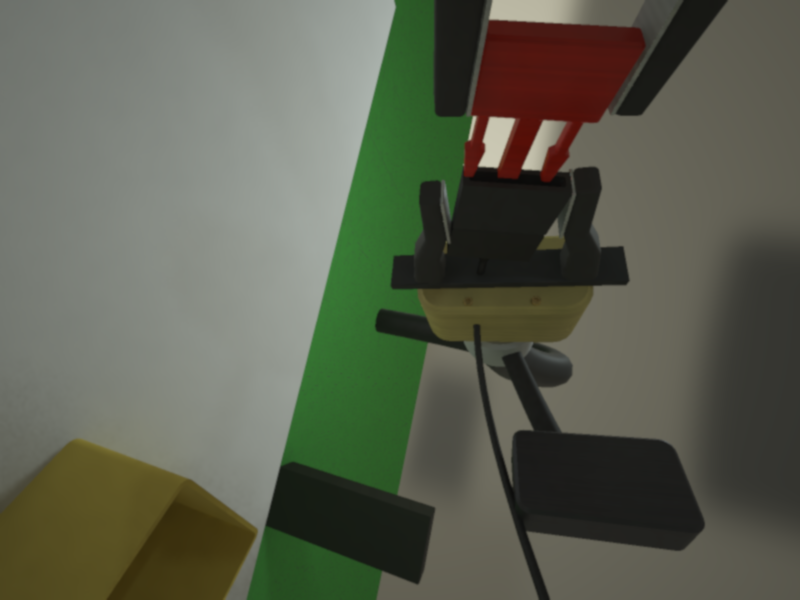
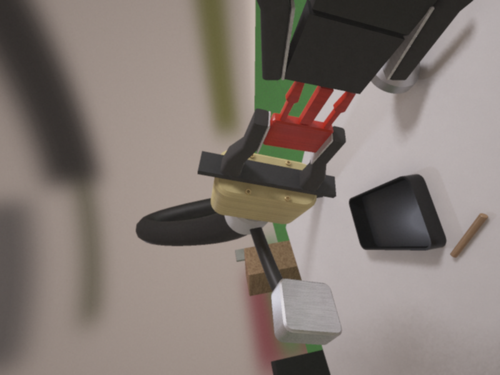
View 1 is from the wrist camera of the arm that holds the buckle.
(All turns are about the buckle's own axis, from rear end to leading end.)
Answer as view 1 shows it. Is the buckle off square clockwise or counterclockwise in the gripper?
Clockwise
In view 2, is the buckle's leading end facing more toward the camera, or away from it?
Toward
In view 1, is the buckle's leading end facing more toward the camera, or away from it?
Away
